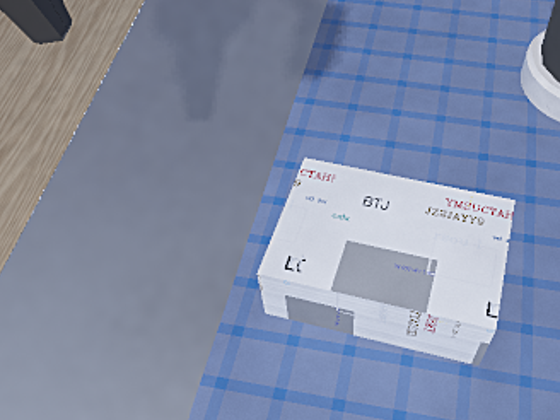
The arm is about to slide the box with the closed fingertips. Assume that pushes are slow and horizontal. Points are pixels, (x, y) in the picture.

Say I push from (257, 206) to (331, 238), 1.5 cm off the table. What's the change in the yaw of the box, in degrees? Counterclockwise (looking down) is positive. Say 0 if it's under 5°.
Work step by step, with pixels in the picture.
In the picture, it goes mostly right.
The center of mass is at (388, 257). Projected to the push's height, it's at (387, 262).
The push's line passes through the center of mass.
Pushing right, through the center of mass, slides it with almost no turn.
Answer: 0
